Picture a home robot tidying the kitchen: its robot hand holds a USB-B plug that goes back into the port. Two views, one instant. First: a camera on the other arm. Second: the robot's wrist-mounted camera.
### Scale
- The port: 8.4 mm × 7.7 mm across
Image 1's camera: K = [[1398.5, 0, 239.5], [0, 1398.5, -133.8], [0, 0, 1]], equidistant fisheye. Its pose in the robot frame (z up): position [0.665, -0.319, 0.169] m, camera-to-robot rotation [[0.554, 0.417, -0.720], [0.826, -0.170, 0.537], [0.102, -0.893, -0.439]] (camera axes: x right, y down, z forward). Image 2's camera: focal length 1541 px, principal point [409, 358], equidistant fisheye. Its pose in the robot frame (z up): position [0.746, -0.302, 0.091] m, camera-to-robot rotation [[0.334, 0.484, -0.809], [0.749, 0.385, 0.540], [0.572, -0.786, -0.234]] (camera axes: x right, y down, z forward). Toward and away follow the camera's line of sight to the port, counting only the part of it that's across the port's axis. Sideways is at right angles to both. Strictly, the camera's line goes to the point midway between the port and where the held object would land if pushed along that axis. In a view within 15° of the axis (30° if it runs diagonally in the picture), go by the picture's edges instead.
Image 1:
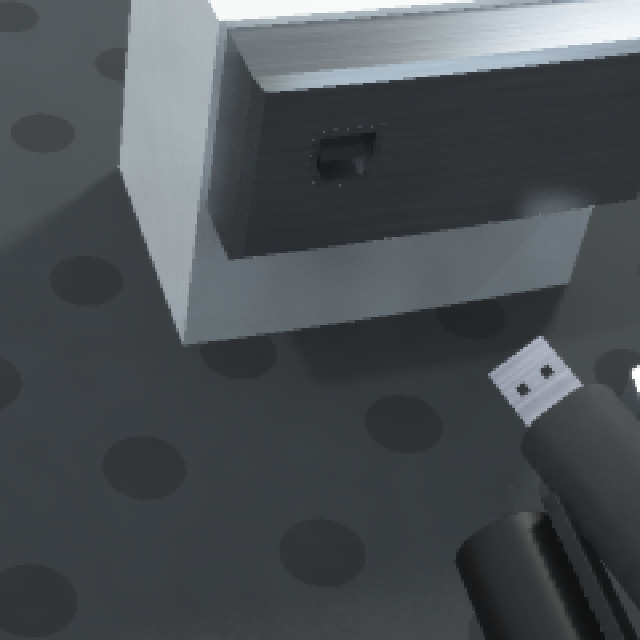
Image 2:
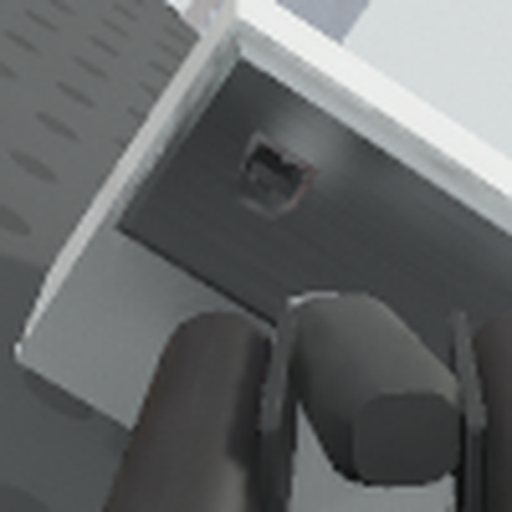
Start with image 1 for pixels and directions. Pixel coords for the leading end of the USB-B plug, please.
[524, 369]

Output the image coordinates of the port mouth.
[345, 156]

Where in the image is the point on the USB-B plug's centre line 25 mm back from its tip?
[625, 495]

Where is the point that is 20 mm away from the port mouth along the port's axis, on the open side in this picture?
[397, 249]

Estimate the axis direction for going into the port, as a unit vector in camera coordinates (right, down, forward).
[-0.28, -0.45, 0.85]

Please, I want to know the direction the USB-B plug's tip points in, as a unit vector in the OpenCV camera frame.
[-0.30, -0.29, 0.91]

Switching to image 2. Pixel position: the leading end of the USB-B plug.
[323, 324]

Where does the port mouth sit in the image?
[269, 179]

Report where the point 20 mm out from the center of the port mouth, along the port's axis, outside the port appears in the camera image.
[270, 215]

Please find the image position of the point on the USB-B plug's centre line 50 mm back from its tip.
[401, 433]

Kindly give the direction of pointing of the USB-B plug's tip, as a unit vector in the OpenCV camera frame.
[-0.19, -0.21, 0.96]

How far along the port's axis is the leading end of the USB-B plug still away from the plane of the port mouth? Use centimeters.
4.19 cm

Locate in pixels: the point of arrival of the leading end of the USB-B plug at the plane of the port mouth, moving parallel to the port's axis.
[310, 229]

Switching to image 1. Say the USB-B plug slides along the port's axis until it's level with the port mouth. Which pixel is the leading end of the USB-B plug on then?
[400, 165]

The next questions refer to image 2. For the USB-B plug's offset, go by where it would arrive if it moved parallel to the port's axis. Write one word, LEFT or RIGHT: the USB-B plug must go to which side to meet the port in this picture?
LEFT

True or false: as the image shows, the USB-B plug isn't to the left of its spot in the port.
True

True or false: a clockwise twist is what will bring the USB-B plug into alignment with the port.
True

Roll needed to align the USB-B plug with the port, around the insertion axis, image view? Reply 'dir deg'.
cw 35

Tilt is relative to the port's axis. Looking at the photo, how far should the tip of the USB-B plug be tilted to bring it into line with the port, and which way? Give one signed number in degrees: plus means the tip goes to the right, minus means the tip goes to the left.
5°

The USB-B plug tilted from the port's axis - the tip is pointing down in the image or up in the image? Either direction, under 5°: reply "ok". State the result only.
Down

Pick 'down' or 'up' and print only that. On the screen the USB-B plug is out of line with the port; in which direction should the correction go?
up

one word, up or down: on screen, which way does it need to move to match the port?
up

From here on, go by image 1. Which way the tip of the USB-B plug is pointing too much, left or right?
It points too much to the left.

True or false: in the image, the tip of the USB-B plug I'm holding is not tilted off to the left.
False
